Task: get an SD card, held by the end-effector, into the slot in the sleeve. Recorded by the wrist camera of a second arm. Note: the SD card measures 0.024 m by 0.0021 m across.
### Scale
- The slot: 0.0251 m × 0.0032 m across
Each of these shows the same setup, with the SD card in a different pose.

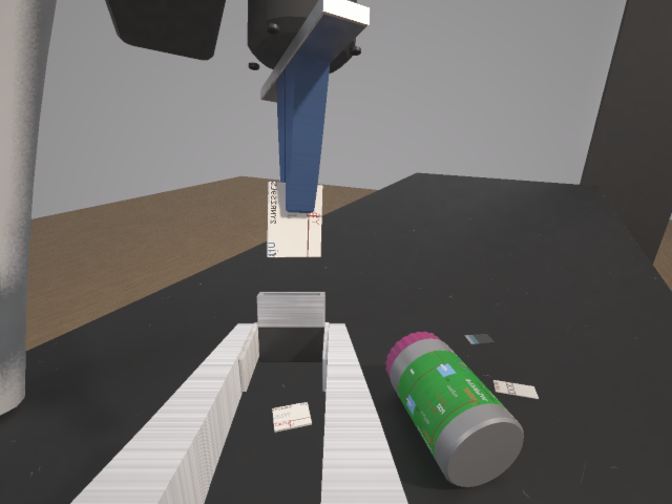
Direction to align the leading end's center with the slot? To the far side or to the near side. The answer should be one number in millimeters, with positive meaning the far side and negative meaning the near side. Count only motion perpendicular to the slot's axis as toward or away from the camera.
-4
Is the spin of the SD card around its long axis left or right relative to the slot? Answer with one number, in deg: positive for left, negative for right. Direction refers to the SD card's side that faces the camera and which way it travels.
-24.4
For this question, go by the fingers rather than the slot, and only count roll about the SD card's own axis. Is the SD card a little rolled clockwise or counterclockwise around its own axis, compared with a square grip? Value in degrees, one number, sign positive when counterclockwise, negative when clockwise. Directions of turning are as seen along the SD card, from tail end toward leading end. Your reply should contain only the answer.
0.0
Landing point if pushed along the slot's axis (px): (295, 291)

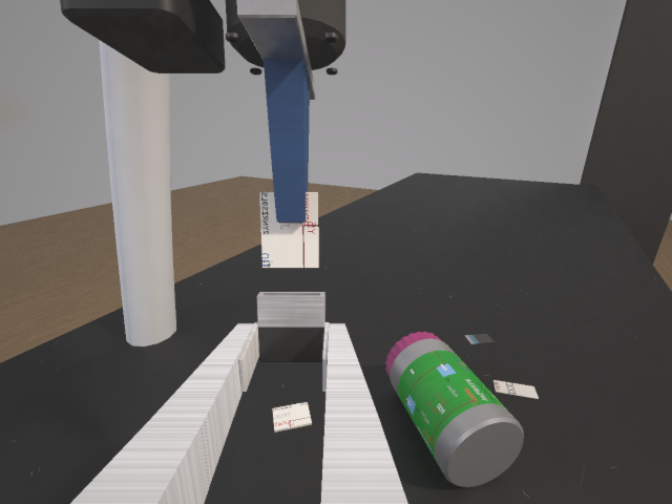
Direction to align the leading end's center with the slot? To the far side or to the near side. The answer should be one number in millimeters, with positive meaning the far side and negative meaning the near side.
0
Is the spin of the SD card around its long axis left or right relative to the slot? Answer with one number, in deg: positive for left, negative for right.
0.0
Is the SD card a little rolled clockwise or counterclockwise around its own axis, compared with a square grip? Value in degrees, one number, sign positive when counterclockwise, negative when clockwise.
0.0
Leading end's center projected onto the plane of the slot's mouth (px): (291, 294)

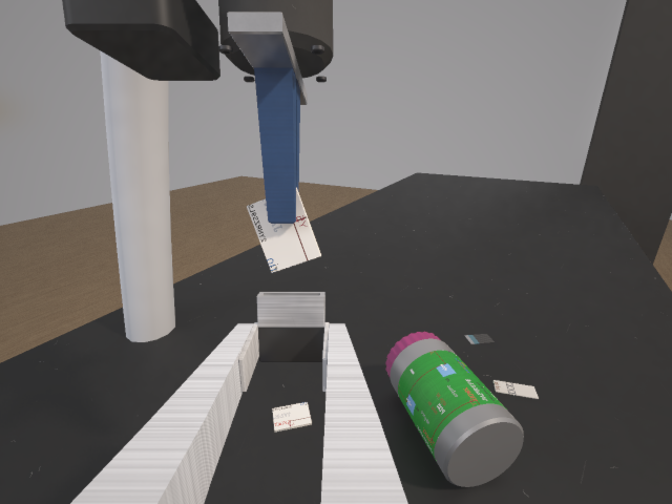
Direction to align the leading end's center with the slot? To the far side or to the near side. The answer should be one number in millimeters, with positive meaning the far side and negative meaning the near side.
-6
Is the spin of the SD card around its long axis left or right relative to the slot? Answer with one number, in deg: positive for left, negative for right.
7.6
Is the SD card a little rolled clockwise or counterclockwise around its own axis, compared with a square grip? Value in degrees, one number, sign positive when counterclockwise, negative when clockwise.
-6.9
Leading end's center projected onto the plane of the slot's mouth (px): (297, 289)

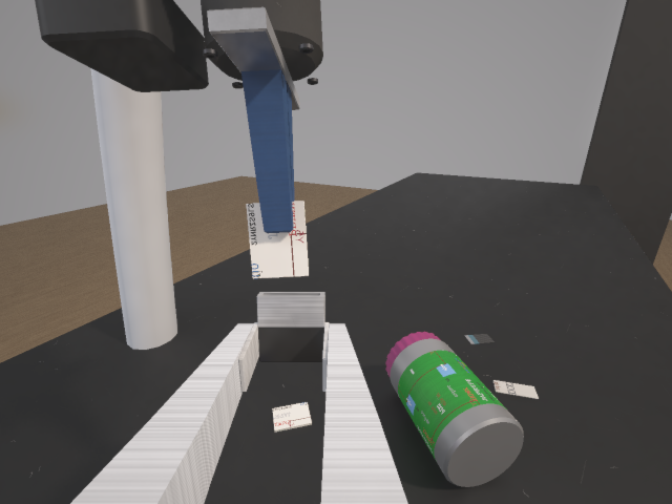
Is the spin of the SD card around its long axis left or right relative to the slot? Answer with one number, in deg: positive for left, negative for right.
0.1
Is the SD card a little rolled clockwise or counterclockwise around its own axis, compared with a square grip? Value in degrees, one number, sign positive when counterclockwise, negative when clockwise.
-0.1
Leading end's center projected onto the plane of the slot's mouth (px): (281, 294)
